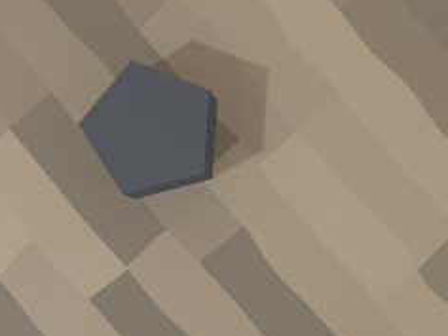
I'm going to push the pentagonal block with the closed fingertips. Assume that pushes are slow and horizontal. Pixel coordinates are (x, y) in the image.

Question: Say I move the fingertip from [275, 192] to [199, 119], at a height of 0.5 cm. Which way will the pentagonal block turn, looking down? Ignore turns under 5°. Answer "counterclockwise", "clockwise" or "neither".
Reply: counterclockwise
